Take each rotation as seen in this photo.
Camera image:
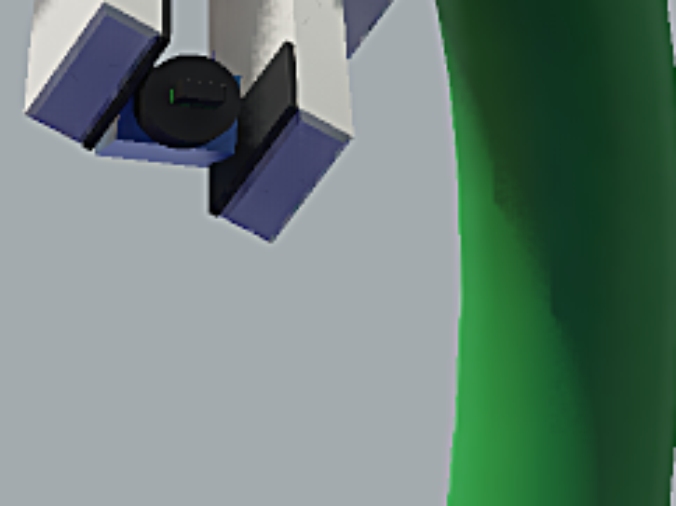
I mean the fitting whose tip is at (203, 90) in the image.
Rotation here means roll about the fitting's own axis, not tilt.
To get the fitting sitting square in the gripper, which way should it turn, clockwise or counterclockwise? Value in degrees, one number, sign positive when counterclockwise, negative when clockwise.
-20
